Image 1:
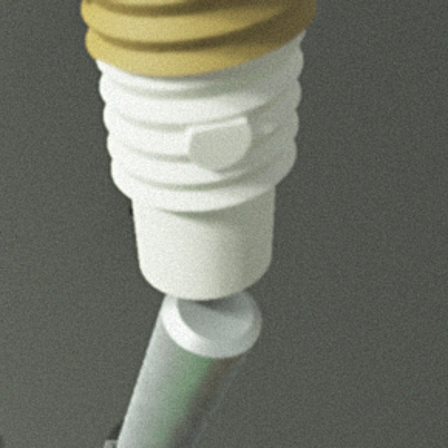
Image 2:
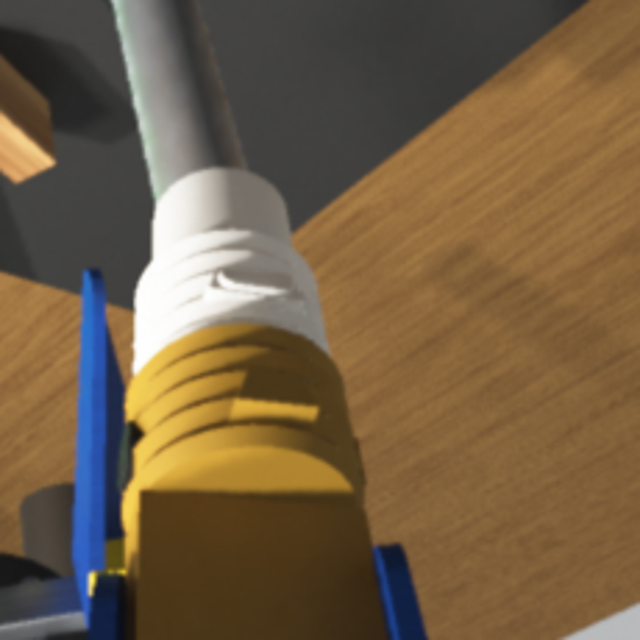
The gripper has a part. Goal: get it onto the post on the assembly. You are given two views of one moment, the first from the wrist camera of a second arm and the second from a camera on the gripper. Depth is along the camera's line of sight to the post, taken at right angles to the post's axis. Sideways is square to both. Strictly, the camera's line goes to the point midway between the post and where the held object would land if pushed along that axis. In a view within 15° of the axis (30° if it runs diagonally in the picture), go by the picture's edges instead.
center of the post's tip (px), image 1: (214, 308)
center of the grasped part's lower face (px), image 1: (204, 256)
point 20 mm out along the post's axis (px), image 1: (248, 233)
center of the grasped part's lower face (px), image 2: (221, 221)
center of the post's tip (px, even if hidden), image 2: (213, 229)
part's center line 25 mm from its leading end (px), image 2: (229, 325)
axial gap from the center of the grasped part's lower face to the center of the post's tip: 4.5 mm
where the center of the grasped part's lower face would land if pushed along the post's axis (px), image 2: (215, 200)
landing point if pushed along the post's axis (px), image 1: (198, 272)
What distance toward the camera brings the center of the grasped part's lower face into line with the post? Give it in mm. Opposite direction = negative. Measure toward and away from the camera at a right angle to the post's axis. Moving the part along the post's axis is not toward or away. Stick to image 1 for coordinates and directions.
6.3
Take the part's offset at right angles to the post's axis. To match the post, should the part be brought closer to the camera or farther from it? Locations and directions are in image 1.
Closer
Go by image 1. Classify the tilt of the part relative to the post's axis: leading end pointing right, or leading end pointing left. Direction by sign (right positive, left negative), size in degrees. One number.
17
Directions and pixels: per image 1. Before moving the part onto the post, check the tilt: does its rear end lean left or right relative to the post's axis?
left
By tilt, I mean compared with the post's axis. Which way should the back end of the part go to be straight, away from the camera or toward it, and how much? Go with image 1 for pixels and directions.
Toward the camera, 7 degrees.
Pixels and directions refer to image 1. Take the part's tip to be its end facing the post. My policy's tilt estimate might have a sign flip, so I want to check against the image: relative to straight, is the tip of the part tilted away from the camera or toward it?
The tip is tilted toward the camera.
